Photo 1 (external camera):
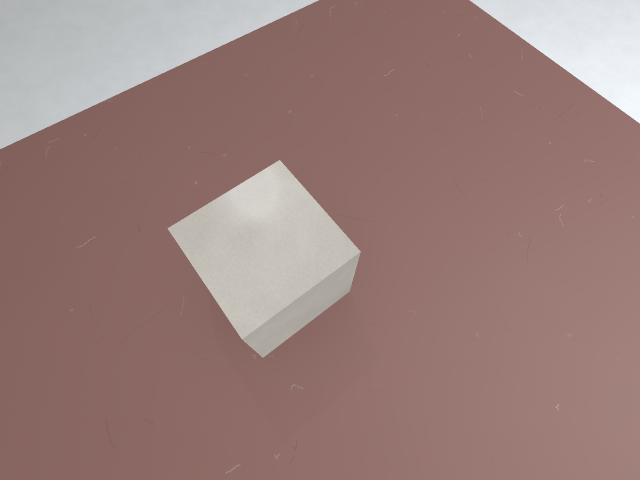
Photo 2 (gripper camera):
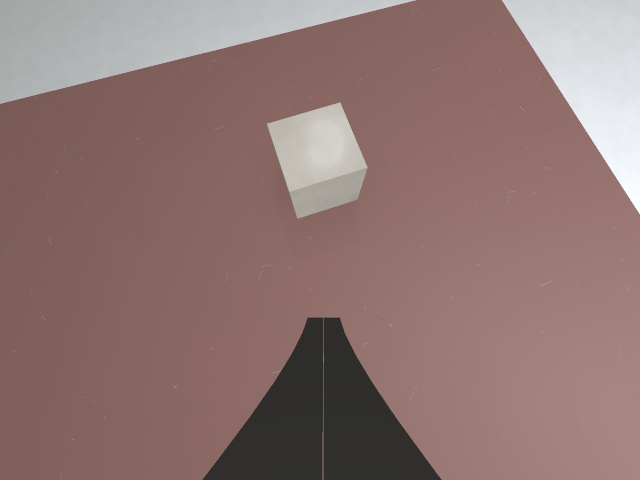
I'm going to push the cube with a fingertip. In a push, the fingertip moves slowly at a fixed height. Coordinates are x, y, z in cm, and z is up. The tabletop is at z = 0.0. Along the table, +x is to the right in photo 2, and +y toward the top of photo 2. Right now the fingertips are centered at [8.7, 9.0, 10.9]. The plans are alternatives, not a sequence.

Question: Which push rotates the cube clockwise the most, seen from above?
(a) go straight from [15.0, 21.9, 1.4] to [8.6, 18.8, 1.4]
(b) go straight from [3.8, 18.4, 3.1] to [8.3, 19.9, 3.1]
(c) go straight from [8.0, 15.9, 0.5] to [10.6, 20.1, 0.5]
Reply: (a)
